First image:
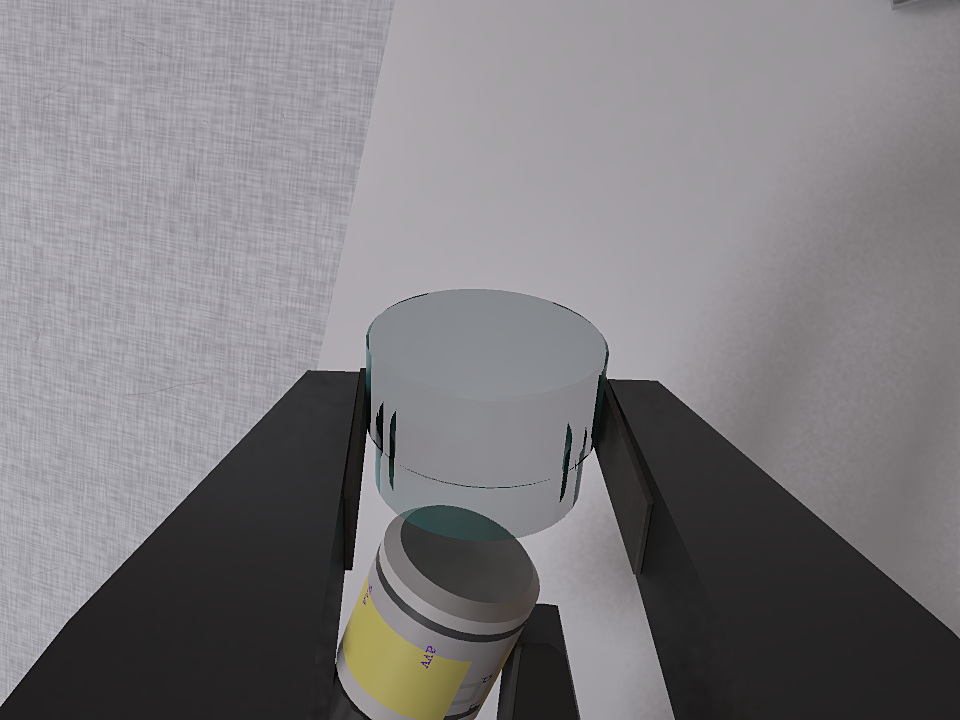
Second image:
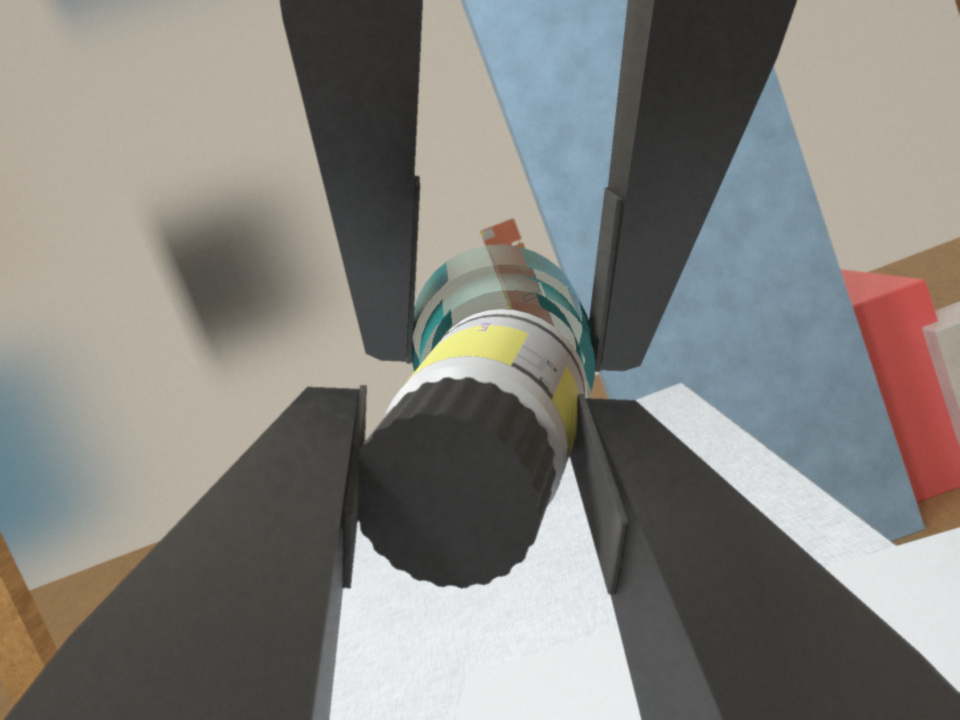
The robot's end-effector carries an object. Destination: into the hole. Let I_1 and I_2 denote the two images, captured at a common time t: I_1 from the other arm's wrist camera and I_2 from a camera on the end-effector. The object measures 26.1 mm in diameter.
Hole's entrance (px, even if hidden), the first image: (477, 475)
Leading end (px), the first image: (467, 551)
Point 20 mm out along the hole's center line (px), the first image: (470, 576)
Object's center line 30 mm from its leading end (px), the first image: (406, 683)
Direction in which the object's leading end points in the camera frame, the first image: [0.35, -0.84, -0.42]
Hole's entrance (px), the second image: (507, 374)
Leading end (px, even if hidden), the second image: (509, 381)
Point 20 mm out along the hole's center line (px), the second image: (519, 424)
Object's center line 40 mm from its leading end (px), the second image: (445, 498)
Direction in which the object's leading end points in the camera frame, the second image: [0.23, -0.35, 0.91]
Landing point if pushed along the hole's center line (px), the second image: (503, 354)
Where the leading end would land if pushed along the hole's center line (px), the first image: (471, 490)
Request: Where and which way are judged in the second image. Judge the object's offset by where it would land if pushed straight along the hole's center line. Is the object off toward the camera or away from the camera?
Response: toward the camera
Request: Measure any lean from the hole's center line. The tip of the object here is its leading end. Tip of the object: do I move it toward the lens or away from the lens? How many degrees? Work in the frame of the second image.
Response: Toward the lens, 5°
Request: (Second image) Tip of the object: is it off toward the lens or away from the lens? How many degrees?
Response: Away from the lens, 5°
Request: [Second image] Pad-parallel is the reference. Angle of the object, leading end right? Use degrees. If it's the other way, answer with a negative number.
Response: 17
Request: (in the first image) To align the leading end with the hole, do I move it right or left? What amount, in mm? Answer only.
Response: Right, 0.7 mm
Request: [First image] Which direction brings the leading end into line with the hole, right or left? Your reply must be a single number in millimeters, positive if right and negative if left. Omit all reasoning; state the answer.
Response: 0.7
